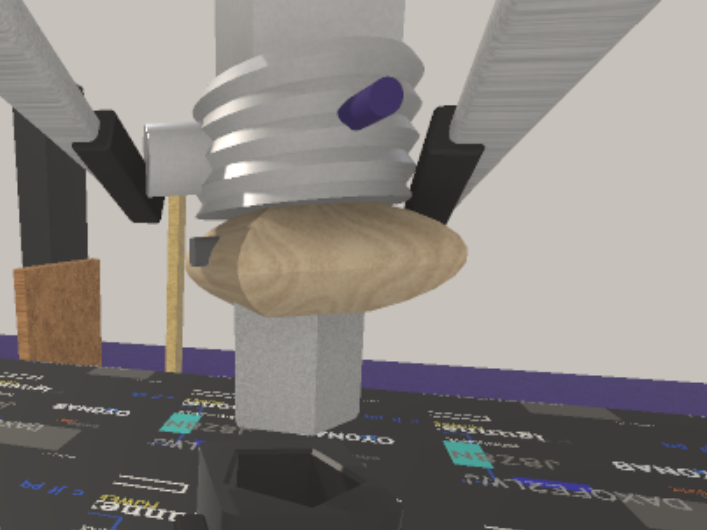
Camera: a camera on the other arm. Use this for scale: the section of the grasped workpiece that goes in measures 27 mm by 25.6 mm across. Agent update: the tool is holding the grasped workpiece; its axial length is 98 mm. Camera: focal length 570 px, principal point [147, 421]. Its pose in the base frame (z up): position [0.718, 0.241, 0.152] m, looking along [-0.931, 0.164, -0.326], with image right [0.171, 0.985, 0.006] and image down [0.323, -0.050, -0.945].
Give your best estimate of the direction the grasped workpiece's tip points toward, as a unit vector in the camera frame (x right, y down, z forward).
[0.05, 0.96, 0.28]

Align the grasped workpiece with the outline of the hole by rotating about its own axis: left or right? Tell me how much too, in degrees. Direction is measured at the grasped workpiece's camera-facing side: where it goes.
left, 2°

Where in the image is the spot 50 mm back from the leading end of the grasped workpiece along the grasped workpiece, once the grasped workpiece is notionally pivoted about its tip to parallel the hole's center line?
[315, 171]

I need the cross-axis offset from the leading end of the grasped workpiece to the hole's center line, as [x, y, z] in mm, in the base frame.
[2.5, -0.3, 0.0]

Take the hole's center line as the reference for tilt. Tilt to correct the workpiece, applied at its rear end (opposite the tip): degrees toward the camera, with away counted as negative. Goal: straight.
3°

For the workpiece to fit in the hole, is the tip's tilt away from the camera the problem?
No

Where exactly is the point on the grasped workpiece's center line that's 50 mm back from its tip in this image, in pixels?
[295, 173]

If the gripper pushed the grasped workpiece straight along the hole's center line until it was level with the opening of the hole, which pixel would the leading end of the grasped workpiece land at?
[286, 467]

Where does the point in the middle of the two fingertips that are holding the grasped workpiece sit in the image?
[275, 213]

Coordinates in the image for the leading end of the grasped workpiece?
[291, 417]

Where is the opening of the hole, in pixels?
[289, 471]

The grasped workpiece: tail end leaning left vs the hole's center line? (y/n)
yes

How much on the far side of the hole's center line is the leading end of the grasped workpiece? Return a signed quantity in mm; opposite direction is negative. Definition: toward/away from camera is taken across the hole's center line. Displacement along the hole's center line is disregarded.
2.4

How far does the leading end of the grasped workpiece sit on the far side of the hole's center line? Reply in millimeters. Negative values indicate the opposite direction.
2.4
